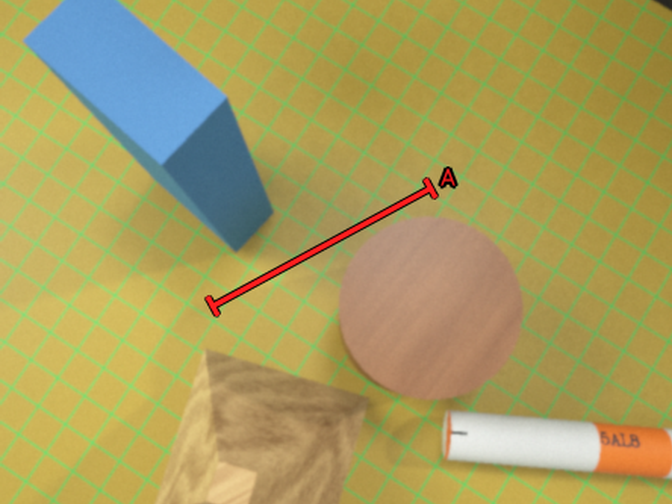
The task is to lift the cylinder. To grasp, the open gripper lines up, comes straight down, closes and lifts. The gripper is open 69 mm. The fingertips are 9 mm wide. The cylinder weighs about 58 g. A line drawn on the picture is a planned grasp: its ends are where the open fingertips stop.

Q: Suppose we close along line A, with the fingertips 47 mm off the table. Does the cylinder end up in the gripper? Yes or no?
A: No
